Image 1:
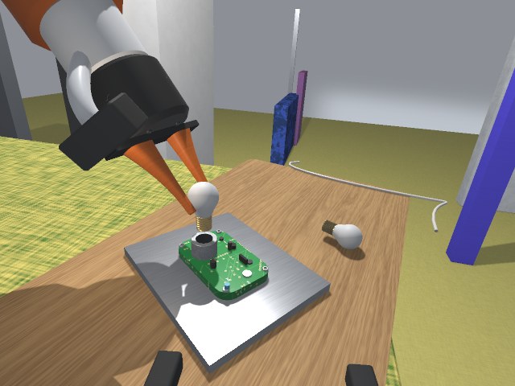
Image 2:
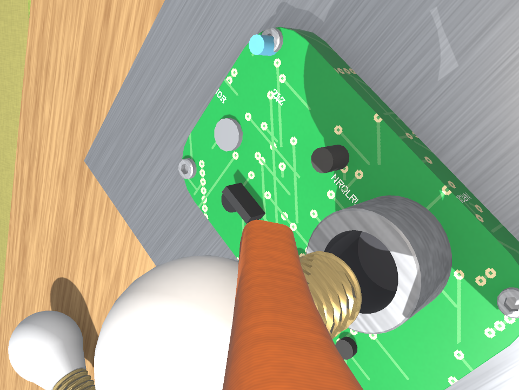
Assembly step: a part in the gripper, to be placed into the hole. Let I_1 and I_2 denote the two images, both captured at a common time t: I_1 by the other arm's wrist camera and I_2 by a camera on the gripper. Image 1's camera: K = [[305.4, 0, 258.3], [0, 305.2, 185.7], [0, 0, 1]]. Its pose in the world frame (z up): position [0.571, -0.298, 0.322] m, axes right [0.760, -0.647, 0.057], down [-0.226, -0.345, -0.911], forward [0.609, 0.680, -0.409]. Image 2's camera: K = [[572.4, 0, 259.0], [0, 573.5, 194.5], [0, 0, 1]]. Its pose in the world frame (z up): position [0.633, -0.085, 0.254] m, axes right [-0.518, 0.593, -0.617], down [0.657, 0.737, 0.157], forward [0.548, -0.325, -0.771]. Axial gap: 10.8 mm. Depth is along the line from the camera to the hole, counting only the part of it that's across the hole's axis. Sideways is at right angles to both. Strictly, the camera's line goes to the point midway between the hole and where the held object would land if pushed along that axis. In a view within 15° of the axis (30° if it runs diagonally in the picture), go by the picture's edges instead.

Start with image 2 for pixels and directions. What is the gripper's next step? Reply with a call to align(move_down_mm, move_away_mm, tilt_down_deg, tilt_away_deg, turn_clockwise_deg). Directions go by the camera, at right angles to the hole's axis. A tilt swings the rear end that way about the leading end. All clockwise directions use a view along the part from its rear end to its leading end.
align(-0.2, -0.2, 0, 0, 0)
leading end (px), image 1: (204, 227)
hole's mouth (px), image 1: (204, 238)
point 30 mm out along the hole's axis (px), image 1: (203, 208)
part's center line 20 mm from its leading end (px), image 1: (203, 207)
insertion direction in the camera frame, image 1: [-0.06, 0.91, 0.41]
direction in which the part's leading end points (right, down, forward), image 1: [-0.05, 0.91, 0.40]
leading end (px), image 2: (326, 290)
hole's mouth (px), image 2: (358, 272)
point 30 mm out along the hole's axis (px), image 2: (255, 327)
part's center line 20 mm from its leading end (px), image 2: (252, 332)
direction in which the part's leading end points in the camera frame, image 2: [0.61, -0.16, 0.78]
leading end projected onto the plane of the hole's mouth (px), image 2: (357, 273)
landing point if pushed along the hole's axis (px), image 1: (204, 238)
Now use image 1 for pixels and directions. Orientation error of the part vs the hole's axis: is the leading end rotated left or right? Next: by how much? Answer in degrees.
1° right
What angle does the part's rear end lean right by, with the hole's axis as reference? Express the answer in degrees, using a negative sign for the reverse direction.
-1
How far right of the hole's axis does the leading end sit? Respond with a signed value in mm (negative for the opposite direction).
0.2
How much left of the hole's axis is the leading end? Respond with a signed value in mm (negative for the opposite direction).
-0.2
